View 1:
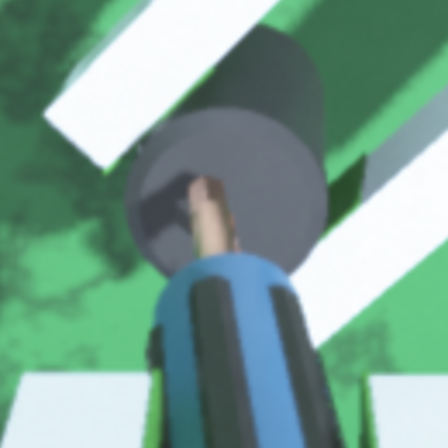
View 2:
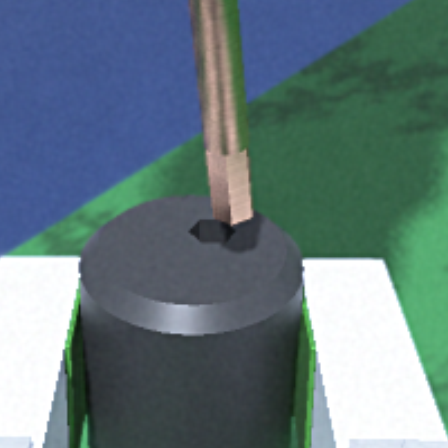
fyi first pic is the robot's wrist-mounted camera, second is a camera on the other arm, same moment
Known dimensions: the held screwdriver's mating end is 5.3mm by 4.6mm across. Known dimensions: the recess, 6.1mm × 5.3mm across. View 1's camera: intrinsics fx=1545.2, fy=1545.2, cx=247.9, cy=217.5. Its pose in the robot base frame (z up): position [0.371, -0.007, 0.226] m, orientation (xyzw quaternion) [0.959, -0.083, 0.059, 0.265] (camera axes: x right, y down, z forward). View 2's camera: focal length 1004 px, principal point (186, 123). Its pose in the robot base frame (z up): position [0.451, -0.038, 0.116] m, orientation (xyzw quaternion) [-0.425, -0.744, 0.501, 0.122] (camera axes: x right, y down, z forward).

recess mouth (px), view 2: (212, 230)
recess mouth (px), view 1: (194, 215)
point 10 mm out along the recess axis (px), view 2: (214, 162)
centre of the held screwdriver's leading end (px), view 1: (207, 192)
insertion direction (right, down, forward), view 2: [-0.01, 0.88, 0.47]
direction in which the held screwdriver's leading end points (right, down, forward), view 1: [-0.08, -0.38, 0.92]
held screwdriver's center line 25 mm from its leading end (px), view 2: (215, 24)
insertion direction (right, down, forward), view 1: [0.04, -0.35, 0.93]
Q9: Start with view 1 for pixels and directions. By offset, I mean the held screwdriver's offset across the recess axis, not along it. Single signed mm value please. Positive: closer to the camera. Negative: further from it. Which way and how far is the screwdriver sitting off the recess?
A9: 6.0
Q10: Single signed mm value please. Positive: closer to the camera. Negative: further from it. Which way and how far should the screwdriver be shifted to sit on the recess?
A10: -6.0
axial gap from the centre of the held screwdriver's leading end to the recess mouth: 6.4 mm
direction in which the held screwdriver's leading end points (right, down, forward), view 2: [0.10, 0.85, 0.52]
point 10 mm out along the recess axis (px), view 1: (189, 241)
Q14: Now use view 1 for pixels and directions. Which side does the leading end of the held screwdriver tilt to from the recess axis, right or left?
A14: left
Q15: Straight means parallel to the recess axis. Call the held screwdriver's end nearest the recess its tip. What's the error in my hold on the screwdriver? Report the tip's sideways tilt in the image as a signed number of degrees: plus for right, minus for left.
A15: -7°
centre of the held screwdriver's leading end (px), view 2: (233, 213)
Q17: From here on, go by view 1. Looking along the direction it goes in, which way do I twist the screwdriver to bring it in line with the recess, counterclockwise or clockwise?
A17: Twist it 23° clockwise.
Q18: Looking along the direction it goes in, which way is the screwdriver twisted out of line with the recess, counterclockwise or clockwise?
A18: It's twisted 23° counterclockwise out of line.
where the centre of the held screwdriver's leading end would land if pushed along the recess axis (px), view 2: (232, 257)
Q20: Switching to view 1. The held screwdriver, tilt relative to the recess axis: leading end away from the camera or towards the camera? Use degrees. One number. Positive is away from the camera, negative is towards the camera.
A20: 0
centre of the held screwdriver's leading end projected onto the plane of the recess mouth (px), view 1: (210, 176)
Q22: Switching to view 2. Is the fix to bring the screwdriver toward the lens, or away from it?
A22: Away from the lens, 5.6 mm.
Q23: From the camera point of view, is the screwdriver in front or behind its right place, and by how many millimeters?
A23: In front, 5.6 mm
